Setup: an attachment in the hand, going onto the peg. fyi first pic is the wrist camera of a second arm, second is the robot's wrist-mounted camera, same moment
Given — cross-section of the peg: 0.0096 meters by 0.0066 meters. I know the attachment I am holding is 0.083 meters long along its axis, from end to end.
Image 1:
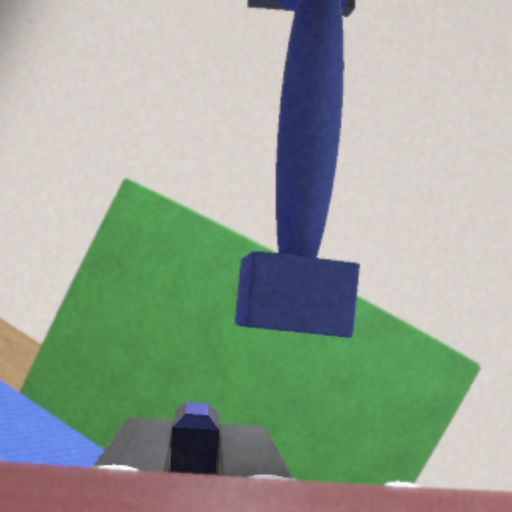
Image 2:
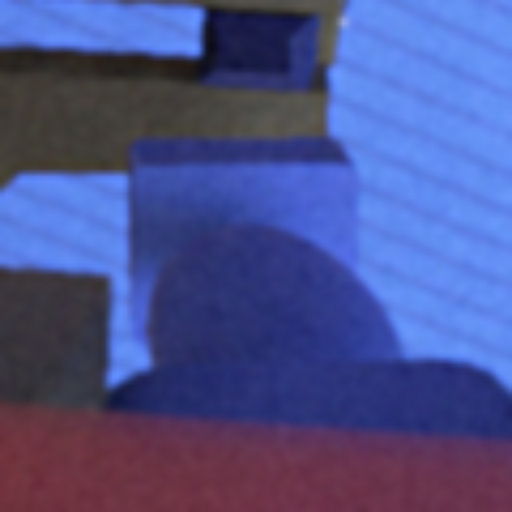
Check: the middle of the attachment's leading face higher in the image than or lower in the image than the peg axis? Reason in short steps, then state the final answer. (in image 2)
Leading end at x=235, y=223, peg at x=253, y=54
Gap along the axis ≈ 12.3 mm
Pushed straight on, it lands at x=245, y=194
Its miss has a component of 140.4 px down in the image
Scale that way ≈ 11.26 px/mm
Offset = 140.4 / 11.26 = 12.5 mm
Answer: lower

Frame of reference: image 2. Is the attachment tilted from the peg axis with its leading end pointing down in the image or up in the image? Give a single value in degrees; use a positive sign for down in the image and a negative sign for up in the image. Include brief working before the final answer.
Leading end at x=235, y=223
30 mm back along its center line: x=269, y=331
If it were straight, that would be at x=205, y=314
The difference has a component of 17.3 px down in the image
At about 14.02 px/mm, that's 17.3 / 14.02 = 1.2 mm
Its back end leans asin(1.2 / 30) = 2° that way, so its leading end points up in the image
Answer: -2

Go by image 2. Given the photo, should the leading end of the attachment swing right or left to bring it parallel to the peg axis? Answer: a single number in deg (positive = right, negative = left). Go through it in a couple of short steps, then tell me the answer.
Leading end at x=235, y=223
30 mm back along its center line: x=269, y=331
If it were straight, that would be at x=205, y=314
The difference has a component of 63.7 px right
At about 14.46 px/mm, that's 63.7 / 14.46 = 4.4 mm
Its back end leans asin(4.4 / 30) = 8° that way, so its leading end points left
Answer: 8
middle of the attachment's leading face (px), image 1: x=290, y=331
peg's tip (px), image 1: x=197, y=408
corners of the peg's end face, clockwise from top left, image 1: x=186, y=402, x=208, y=403, x=208, y=415, x=185, y=413
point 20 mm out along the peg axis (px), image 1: x=206, y=271
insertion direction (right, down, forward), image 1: [-0.06, 0.96, 0.28]
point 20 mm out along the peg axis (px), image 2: x=237, y=88
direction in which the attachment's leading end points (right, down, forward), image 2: [-0.13, -0.24, 0.96]
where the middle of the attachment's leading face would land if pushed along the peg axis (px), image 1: x=282, y=413

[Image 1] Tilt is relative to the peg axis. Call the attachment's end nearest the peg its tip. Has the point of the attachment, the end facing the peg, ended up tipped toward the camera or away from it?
Toward the camera

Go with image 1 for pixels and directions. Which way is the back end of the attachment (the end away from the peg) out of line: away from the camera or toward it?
Away from the camera

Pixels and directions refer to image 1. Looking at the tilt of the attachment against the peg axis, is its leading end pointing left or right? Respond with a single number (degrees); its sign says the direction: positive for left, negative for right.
1

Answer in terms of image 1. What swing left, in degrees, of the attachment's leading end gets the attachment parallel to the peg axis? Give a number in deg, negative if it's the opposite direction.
-1
